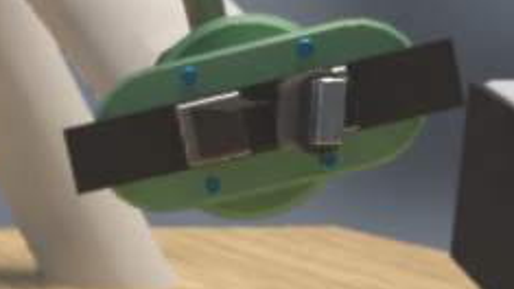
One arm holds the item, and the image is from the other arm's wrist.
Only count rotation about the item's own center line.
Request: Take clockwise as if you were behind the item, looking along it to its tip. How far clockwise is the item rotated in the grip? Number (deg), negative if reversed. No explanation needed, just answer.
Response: -16
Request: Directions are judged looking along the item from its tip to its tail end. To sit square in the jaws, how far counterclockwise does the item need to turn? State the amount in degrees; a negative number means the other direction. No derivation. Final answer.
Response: 16
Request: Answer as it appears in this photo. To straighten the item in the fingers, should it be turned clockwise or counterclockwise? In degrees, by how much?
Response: Counterclockwise, 16°
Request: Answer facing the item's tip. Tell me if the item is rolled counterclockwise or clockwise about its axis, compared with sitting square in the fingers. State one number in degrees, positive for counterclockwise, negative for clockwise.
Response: -16
